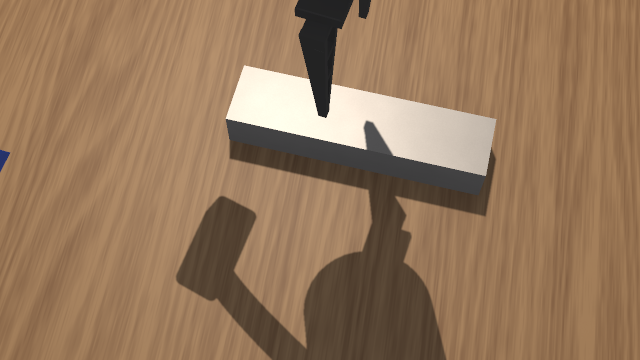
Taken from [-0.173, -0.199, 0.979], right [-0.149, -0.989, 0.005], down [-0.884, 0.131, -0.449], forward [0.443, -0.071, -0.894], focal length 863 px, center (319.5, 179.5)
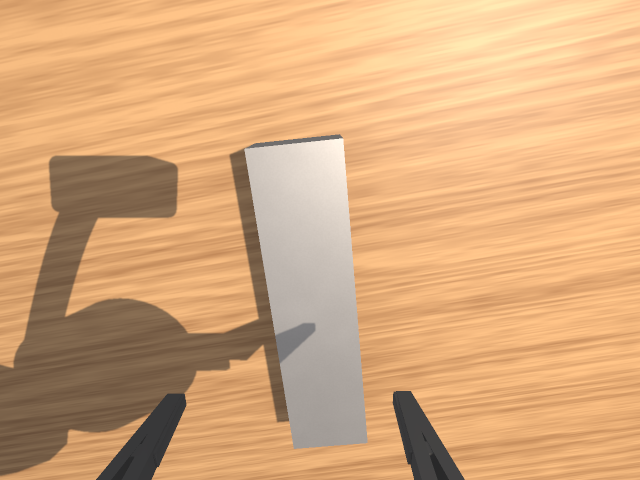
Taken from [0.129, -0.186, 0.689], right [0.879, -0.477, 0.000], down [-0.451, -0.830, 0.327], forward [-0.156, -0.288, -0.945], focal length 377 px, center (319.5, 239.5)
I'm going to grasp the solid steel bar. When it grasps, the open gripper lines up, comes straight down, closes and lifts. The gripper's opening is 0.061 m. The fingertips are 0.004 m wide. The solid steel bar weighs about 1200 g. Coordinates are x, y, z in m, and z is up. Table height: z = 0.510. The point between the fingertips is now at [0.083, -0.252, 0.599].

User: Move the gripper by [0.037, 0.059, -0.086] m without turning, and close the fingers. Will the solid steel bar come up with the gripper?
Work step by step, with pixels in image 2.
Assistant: Open fingertips: [241, 135] and [377, 133]
Their height above the table: 0.003 m
Way in: clear.
The fingers overlap it by 0.023 m from their tips.
They only catch its edge, so the first finger pushes it aside.
Answer: No.

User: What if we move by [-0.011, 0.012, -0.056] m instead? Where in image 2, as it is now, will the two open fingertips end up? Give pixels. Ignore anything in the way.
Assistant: [193, 295] and [334, 293]

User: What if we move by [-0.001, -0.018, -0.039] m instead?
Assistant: [241, 363] and [391, 361]
